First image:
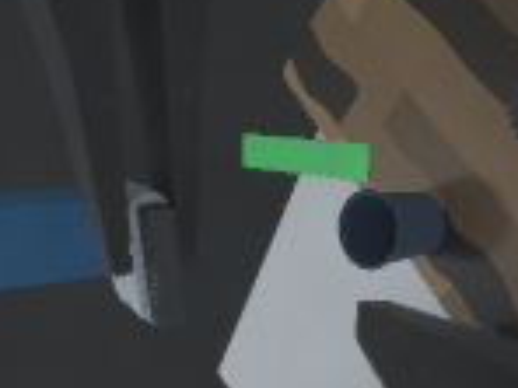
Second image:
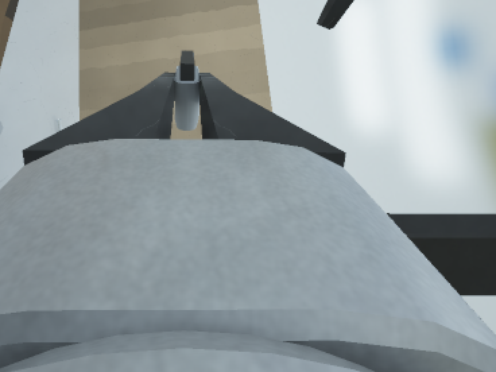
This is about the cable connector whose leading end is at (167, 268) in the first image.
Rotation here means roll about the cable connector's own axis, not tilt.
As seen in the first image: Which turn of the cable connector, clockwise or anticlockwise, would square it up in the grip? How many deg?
0.0°
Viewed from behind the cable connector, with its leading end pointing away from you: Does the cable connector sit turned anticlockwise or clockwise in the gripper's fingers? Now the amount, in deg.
0.0°
